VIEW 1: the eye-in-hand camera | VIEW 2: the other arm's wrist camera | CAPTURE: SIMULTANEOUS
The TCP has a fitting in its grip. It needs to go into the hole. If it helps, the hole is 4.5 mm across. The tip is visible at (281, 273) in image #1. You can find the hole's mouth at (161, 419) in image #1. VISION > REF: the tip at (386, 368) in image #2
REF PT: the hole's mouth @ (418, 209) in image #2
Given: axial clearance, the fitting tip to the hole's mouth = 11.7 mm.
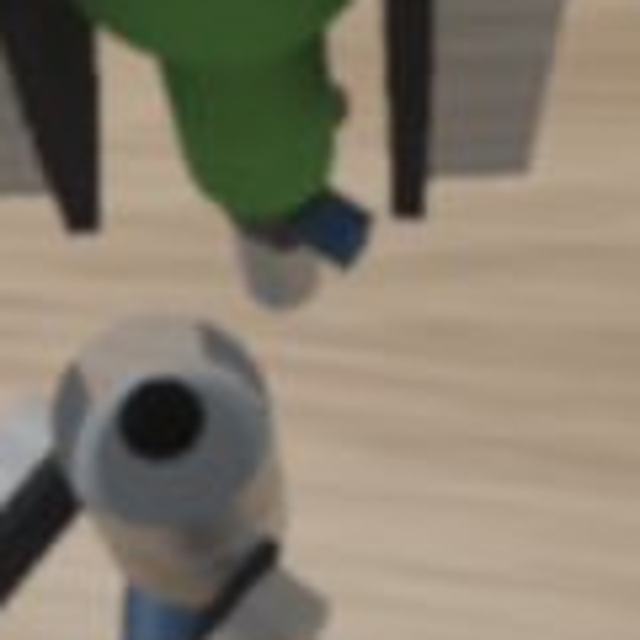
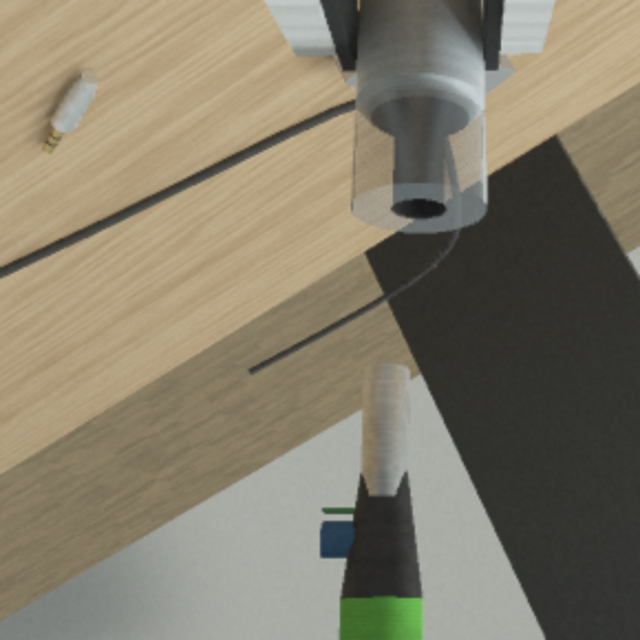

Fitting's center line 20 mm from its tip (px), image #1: (255, 124)

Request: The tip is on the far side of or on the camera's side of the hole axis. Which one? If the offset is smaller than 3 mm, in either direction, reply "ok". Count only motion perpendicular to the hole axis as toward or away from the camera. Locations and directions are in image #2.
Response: Far side

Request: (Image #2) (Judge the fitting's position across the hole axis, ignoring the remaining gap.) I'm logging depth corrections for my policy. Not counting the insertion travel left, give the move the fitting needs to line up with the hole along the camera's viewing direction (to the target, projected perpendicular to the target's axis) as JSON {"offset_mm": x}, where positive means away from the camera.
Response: {"offset_mm": -7}
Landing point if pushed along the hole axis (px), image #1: (291, 342)
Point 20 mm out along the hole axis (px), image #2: (415, 455)
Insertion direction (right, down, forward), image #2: [0.00, -0.89, 0.45]

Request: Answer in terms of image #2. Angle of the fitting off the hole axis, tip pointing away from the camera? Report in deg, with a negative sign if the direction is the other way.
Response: +1
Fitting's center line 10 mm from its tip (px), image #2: (383, 491)
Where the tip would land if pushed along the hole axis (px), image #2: (389, 239)
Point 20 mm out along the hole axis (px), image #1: (121, 305)
